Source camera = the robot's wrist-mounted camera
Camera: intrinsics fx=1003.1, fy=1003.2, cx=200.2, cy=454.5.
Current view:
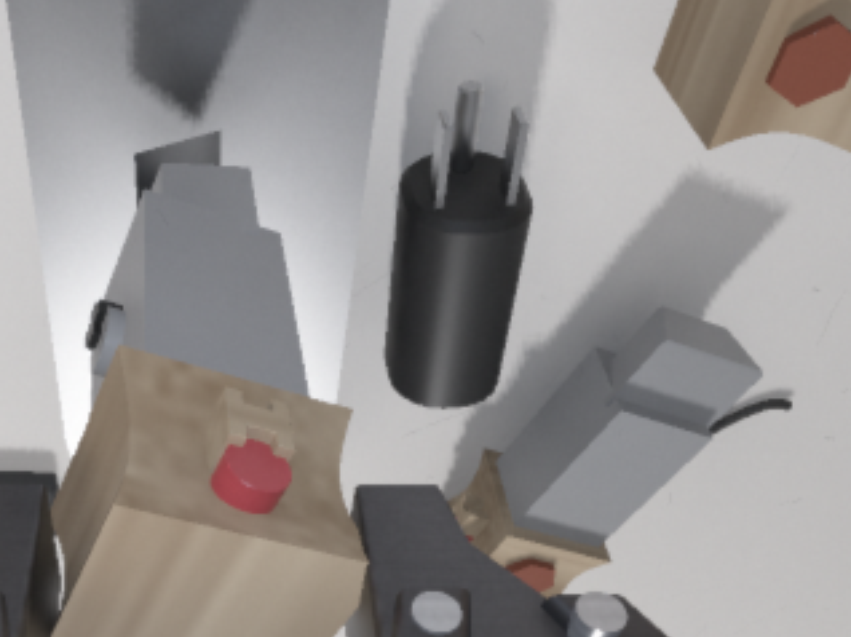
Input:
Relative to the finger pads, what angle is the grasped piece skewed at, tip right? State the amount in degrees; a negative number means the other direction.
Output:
-2
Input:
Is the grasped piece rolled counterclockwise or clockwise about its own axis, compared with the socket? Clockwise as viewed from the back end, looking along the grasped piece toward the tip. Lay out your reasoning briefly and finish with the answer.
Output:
Across its tip, its midline runs from (145, 207) to (217, 230)
Matched to the socket, that would run from (143, 219) to (220, 218)
So it's rolled about 21° clockwise
So: clockwise
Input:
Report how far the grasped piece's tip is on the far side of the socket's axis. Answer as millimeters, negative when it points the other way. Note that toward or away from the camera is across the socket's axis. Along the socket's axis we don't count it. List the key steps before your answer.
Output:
Tip at (181, 219), socket at (178, 201)
Gap along the axis ≈ 16.3 mm
Pushed straight in, it lands at (183, 166)
Its miss has a component of 35.1 px toward the camera
Scale that way ≈ 5.0 px/mm
Offset = 35.1 / 5.0 = 7.0 mm
So: -7.0
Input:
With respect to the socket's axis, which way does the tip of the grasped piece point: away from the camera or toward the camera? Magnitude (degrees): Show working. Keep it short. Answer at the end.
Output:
Tip at (181, 219)
50 mm back along its center line: (192, 425)
If it were straight, that would be at (176, 436)
The difference has a component of 10.8 px toward the camera
At about 5.52 px/mm, that's 10.8 / 5.52 = 2.0 mm
Its back end leans asin(2.0 / 50) = 2° that way, so its tip points away from the camera
So: away, 2°
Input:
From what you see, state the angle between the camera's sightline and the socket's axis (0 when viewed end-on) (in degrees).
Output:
32°
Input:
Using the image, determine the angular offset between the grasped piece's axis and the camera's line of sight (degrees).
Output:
31°
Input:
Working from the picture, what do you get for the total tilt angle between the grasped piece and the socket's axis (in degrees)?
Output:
3°
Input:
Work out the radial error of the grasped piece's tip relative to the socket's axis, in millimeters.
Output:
7.1 mm
